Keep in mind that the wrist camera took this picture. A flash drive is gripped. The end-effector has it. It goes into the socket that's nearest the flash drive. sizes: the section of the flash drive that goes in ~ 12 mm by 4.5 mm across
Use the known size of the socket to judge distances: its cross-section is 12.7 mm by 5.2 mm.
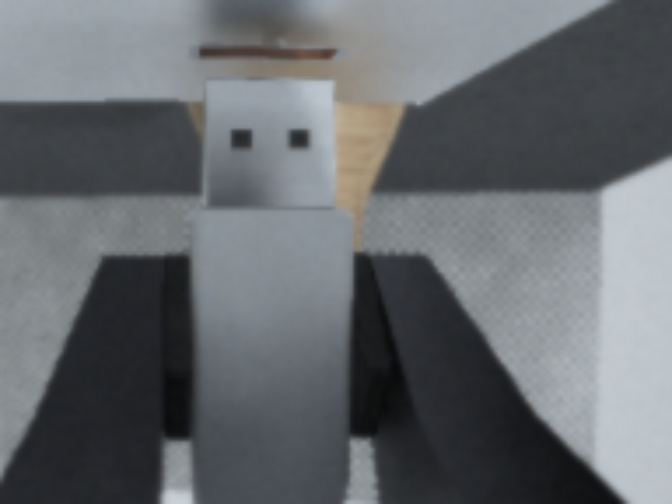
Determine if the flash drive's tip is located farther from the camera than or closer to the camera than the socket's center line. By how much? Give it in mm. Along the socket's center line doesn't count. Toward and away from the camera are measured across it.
0 mm

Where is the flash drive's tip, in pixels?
(267, 81)

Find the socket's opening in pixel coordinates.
(267, 52)

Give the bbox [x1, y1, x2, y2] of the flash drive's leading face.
[202, 76, 334, 85]

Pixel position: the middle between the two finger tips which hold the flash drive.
(263, 286)

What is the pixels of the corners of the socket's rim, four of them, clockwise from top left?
(199, 46), (339, 48), (330, 59), (198, 57)

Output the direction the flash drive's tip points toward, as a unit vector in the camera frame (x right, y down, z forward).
[0.00, -1.00, 0.01]

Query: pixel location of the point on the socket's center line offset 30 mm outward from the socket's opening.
(266, 375)

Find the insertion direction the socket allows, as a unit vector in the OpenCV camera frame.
[0.00, -1.00, 0.01]

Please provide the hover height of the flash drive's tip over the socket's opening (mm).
3 mm

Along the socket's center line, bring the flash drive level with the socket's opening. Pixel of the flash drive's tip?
(267, 53)
